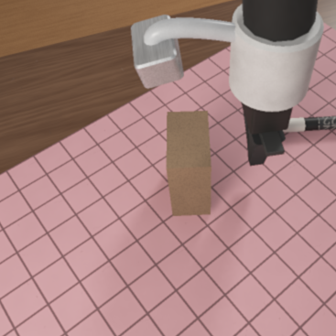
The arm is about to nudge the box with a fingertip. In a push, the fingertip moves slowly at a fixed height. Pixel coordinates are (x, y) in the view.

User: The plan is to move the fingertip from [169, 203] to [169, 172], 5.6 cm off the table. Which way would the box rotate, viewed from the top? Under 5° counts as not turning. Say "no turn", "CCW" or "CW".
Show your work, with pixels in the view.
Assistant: In the view, it goes mostly up.
The center of mass is at [189, 165]. Projected to the push's height, it's at [189, 158].
The push's line passes left of the center of mass.
Pushing up, left of the center of mass, turns it clockwise.
Answer: CW
